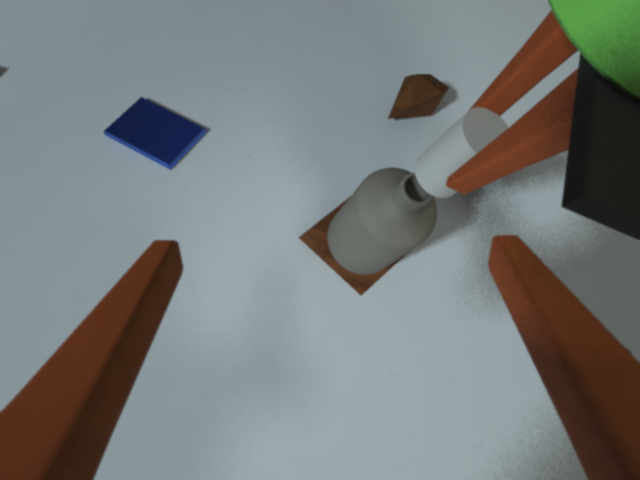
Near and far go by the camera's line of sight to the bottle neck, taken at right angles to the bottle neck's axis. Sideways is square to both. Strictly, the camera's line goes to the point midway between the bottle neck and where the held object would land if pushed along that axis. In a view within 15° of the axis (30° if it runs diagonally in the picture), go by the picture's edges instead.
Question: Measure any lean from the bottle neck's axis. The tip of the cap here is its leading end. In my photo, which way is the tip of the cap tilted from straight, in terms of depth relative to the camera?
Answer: Toward the camera

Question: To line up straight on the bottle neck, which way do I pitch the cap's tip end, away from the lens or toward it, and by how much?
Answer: Away from the lens, 6°

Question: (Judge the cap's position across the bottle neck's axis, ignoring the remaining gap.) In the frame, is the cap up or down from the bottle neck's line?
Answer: It's down from the line in the frame.

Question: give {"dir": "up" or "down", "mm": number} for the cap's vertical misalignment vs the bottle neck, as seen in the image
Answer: {"dir": "down", "mm": 1.0}
